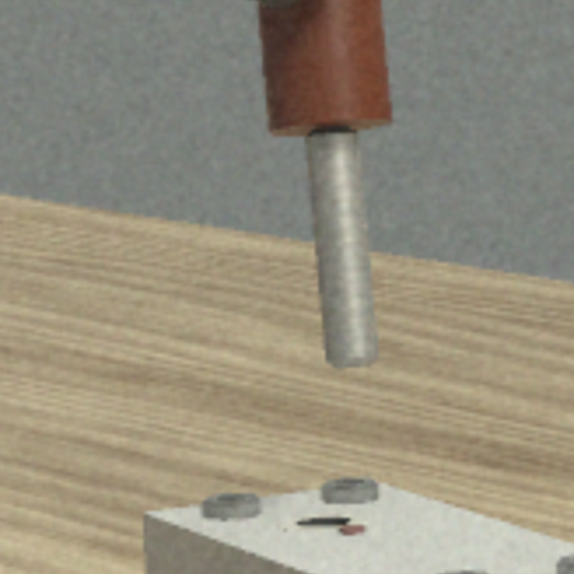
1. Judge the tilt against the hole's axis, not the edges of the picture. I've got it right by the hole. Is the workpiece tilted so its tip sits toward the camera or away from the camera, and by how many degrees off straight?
Tip toward the camera, 11°
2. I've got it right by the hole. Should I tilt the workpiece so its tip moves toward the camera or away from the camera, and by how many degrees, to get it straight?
Tip away from the camera, 11°
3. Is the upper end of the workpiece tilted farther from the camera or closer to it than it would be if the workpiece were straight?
farther
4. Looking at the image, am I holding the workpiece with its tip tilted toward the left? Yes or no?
No
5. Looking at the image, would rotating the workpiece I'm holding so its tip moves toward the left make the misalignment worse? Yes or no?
No
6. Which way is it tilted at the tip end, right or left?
right
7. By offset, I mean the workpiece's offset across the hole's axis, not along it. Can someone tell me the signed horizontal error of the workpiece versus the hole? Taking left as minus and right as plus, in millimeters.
+2.6 mm
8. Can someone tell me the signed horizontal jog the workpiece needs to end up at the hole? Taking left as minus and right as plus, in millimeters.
-2.6 mm
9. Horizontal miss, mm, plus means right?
2.6 mm
